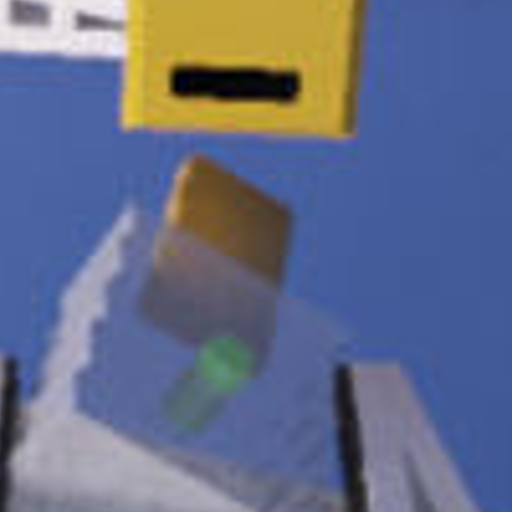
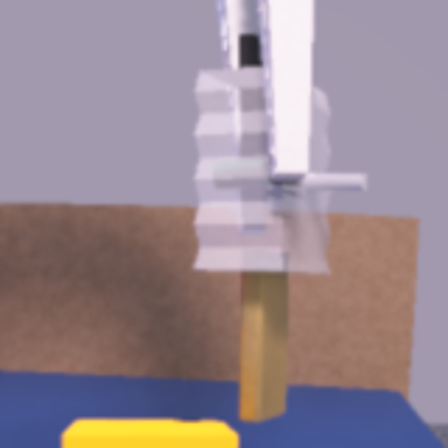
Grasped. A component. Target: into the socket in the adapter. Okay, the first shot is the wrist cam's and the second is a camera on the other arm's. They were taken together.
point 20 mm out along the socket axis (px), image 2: (185, 286)
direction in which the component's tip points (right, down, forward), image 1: [0.20, -0.47, 0.86]

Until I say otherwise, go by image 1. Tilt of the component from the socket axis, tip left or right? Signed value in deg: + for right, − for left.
7

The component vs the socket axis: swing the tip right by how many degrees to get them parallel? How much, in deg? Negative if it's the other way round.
-7
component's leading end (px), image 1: (237, 192)
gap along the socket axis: 0.9 mm

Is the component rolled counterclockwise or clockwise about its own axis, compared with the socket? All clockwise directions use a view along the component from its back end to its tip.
clockwise

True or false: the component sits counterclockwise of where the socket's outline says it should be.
False.
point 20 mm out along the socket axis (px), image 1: (235, 192)

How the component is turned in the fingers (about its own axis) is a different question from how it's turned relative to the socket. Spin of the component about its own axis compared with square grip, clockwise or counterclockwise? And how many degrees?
clockwise, 29°
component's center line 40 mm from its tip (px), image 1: (174, 445)
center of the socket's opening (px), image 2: (185, 421)
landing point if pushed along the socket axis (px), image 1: (237, 188)
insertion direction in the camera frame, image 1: [0.07, -0.48, 0.87]
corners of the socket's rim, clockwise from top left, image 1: (169, 63), (302, 69), (299, 104), (168, 98)
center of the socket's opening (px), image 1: (235, 84)
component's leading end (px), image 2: (262, 416)
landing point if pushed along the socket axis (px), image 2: (262, 422)
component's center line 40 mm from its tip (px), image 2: (266, 147)

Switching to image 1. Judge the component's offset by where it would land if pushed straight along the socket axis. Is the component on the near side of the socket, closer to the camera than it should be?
No

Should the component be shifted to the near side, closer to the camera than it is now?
Yes

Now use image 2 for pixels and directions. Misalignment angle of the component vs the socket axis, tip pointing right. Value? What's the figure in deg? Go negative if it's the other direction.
-1

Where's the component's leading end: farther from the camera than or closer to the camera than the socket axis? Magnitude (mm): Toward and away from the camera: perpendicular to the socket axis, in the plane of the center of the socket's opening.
farther, 2.2 mm
